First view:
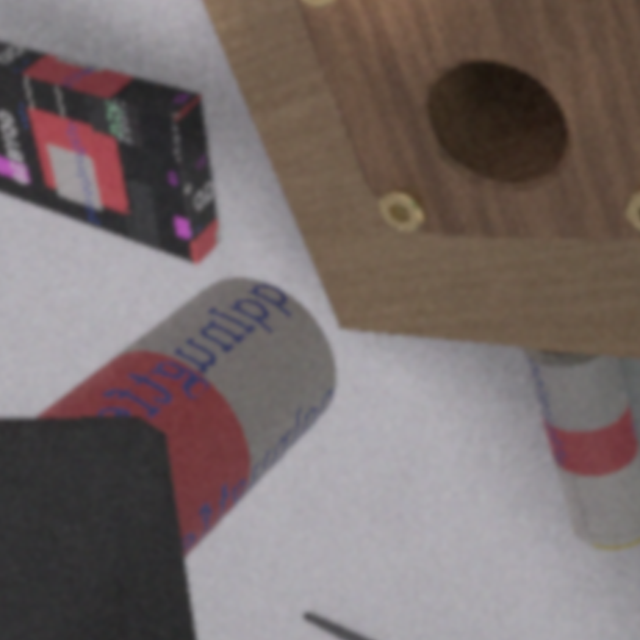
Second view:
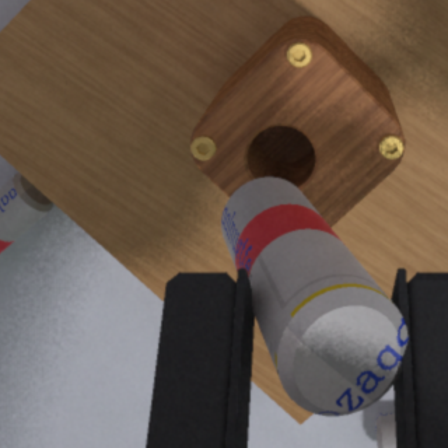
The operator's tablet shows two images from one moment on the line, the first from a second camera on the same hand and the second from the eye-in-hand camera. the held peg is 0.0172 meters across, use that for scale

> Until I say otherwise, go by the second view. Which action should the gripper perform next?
Swing the held peg's tail end 15° left and 7° to the far side, pivoting on its tip. Move the held peg 0.9 mm right and 3.1 mm to the far side. Then slide it straight in.
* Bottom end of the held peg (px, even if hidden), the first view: (265, 348)
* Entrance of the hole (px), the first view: (492, 126)
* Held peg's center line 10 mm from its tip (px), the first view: (215, 393)
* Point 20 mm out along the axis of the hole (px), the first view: (414, 219)
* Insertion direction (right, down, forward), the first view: [0.63, -0.57, 0.52]
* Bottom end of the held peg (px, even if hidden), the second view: (264, 218)
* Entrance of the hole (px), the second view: (281, 159)
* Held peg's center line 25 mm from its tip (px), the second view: (293, 267)
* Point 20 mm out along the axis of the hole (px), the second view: (275, 186)
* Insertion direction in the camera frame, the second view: [0.00, -0.21, 0.98]
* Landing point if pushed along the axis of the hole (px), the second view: (280, 147)
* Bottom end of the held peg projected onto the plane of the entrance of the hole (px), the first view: (468, 112)
